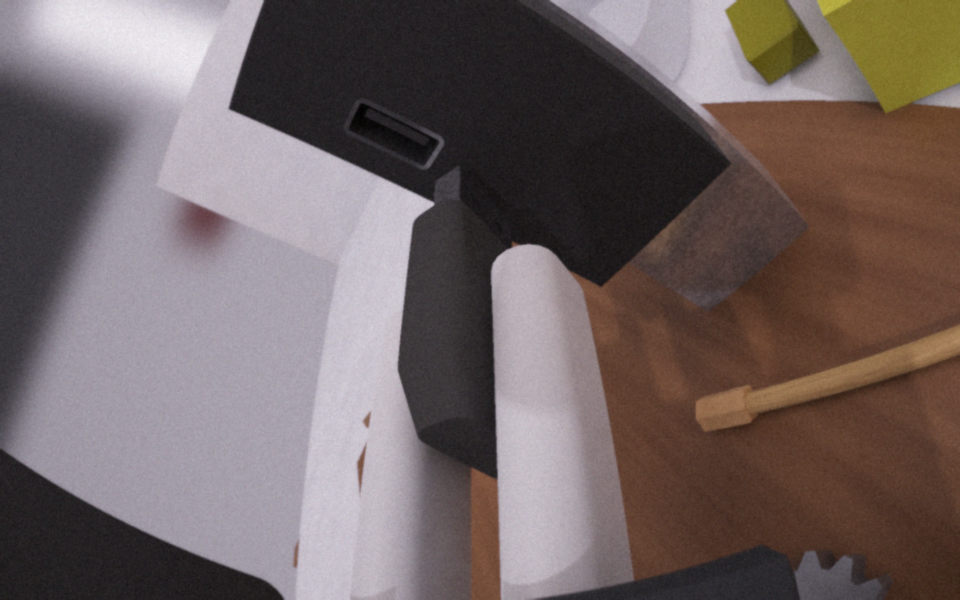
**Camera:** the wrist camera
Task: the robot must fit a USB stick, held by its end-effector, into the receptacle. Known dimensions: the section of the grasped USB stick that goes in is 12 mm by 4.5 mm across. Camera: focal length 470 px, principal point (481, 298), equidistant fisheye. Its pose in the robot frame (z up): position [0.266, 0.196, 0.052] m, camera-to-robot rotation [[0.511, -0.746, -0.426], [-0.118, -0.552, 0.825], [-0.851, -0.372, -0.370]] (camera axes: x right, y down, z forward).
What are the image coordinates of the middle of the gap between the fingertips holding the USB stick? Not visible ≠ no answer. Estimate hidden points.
(480, 309)

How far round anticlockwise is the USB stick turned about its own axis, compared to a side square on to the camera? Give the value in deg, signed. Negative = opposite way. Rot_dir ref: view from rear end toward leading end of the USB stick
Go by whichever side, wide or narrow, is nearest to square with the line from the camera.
+35

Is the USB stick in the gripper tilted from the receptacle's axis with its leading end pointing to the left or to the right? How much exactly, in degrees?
3° left

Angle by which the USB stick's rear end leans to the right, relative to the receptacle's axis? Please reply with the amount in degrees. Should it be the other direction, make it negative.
+3

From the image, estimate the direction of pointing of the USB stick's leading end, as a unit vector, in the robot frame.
[0.21, 0.98, 0.04]

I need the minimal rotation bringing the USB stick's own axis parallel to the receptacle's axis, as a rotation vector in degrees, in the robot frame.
[-2, 1, -2]

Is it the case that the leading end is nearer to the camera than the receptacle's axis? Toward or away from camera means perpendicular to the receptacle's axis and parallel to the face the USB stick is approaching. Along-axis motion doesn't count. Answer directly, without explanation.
no

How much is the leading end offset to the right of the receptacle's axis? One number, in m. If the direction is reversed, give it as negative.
+0.0128

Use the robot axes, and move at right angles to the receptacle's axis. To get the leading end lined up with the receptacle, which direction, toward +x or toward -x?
+x

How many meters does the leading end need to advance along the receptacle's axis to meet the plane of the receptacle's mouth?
0.0024 m

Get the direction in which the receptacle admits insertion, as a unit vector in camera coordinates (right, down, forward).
[0.01, -0.72, 0.69]

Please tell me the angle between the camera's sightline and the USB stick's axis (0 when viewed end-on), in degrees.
33

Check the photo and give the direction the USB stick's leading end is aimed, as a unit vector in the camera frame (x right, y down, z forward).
[-0.04, -0.71, 0.70]

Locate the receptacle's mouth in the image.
(393, 134)

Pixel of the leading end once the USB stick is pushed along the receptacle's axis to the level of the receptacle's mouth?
(473, 191)

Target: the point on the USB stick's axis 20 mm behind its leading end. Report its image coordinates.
(477, 299)

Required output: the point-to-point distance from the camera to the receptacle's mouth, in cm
6.7 cm

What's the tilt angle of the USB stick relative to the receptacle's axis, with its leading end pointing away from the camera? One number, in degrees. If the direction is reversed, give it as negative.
+2

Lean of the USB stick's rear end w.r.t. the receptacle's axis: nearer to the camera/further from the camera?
nearer

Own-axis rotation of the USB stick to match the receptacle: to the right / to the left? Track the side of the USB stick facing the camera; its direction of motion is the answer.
left

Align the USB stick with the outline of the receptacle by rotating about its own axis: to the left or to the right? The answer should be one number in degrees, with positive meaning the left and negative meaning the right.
+22
